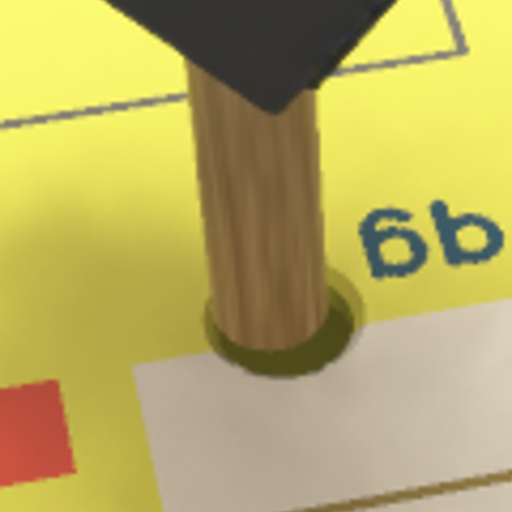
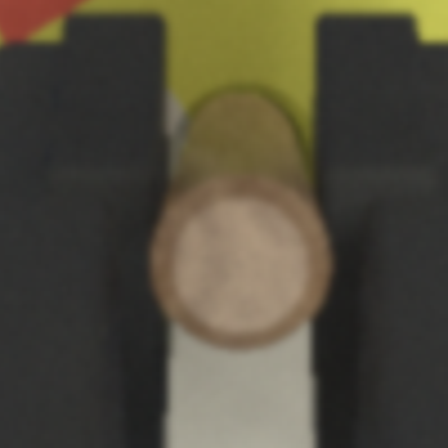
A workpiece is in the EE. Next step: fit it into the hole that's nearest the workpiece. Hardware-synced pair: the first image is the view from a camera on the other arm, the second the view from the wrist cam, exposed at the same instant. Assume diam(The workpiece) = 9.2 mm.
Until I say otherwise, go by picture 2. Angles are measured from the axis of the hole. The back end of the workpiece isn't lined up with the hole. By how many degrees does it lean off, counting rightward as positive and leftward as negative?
-2°

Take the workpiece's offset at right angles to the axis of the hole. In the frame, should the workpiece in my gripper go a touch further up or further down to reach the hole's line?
down
